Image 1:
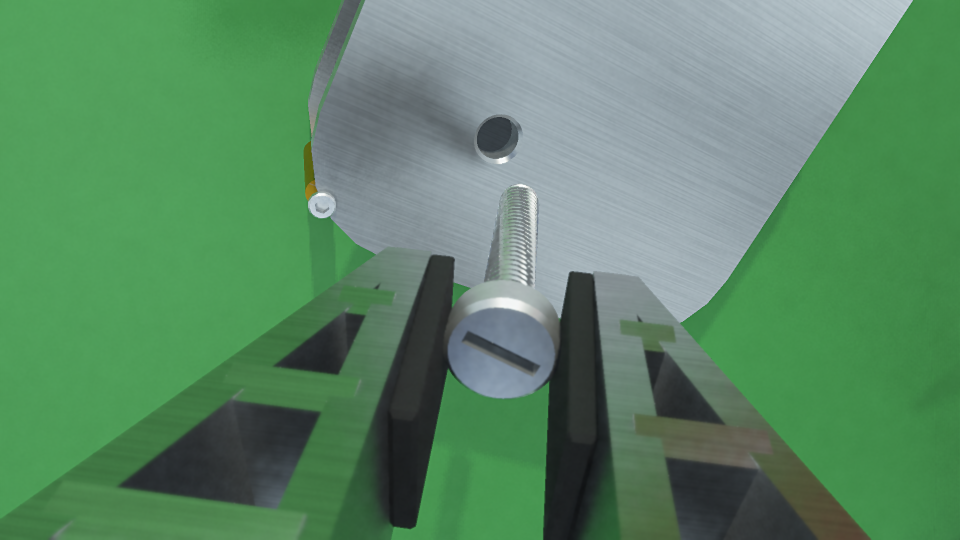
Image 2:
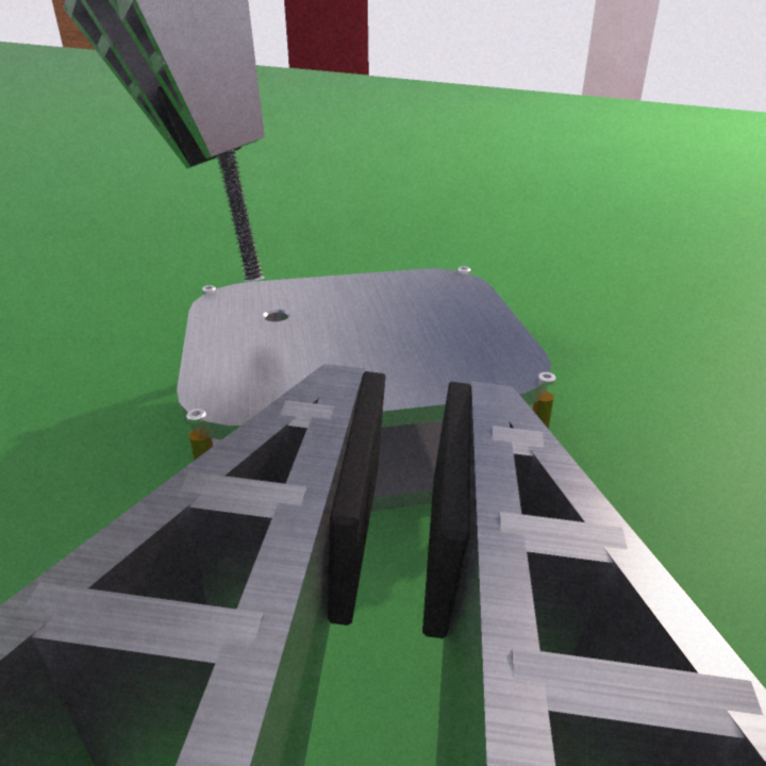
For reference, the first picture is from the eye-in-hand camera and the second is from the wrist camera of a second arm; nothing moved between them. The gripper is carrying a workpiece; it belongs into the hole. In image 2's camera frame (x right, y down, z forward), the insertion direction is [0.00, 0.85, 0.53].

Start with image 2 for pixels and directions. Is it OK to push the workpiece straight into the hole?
Not yet. Swing the workpiece's rear end 6° right and 18° closer to the camera, pivoting on its leading end. Shift the workpiece 5.2 mm right and 2.4 mm farther from the camera. Then slide it straight in.
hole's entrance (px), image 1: [498, 139]
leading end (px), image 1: [519, 201]
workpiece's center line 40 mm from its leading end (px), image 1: [502, 341]
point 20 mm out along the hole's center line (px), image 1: [535, 182]
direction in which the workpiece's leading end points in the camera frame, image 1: [0.09, -0.43, 0.90]
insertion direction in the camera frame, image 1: [-0.23, -0.45, 0.86]
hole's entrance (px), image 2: [276, 315]
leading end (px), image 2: [254, 280]
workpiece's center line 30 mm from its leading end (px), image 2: [230, 171]
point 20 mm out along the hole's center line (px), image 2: [270, 252]
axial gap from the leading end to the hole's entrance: 12.9 mm
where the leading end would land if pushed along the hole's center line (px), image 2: [259, 320]
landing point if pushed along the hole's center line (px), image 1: [497, 173]
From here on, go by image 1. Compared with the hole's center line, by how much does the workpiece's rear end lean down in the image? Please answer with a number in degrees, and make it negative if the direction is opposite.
-2
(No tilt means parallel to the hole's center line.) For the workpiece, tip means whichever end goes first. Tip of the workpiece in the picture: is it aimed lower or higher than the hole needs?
lower
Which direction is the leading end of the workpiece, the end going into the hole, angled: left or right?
right
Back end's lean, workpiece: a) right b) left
b
